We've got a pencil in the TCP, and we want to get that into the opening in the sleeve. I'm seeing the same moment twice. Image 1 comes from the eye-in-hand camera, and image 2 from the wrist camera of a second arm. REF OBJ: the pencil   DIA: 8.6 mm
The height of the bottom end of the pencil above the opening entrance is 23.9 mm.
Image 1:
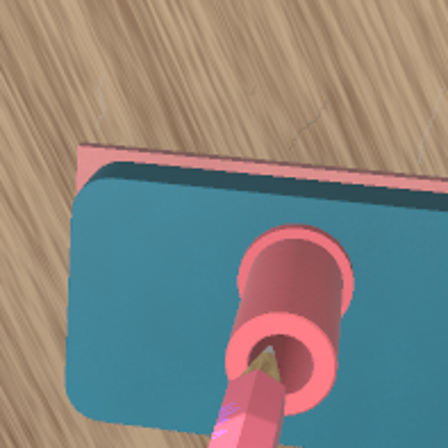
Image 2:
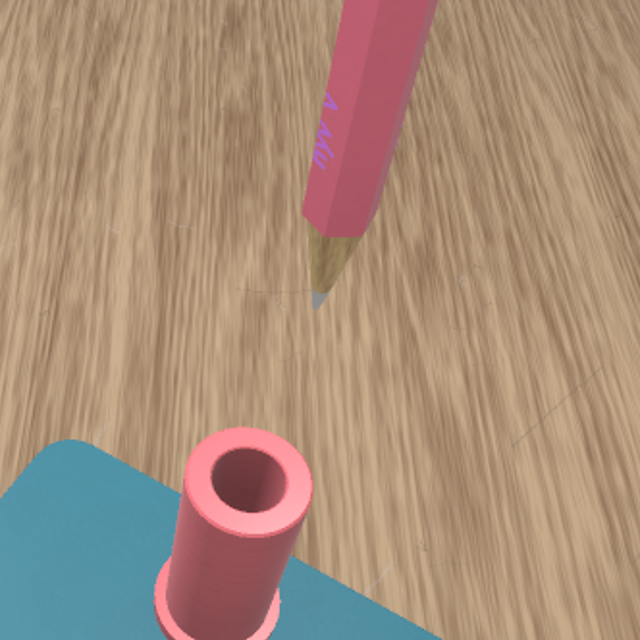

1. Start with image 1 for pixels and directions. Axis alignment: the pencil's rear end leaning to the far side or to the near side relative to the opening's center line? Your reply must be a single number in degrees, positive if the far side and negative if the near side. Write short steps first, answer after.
If it were straight, the pencil would be seen about 23° from end-on
It's seen about 25° from end-on
Its rear end leans 25 - 23 = 2° to the far side, so its leading end points to the near side
Final answer: 2
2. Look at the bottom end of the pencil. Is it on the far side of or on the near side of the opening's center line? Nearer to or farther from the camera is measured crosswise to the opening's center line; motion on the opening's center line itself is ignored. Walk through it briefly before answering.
Image 1: leading end at [270, 348], opening at [280, 365]
Image 2: leading end at [315, 307], opening at [249, 478]
Let g be the gap along the axis, d the offset away from image 1's camera, and s the offset to the right in image 1
s ≈ -2.1 mm
In image 1 it looks -2.1 mm out along the axis: 0.4 g + 0.92 d + 0.01 s = -2.1
In image 2 it looks 23.5 mm out along the axis: 0.54 g - 0.79 d - 0.29 s = 23.5
Solving: g = 23.9 mm, d = -12.6 mm
Final answer: near side
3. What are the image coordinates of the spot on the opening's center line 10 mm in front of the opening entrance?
[276, 390]
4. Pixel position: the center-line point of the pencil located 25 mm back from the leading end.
[248, 430]
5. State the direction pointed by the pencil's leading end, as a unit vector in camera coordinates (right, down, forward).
[0.19, -0.32, 0.93]
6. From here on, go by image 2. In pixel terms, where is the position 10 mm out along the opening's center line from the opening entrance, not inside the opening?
[259, 439]
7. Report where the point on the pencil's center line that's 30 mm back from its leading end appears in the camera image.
[364, 110]
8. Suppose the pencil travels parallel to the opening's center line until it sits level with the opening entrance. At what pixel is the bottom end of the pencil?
[283, 414]
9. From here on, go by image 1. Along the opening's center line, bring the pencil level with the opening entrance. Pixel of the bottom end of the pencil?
[281, 291]
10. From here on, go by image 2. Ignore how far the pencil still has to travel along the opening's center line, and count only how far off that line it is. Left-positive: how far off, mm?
-2.2 mm
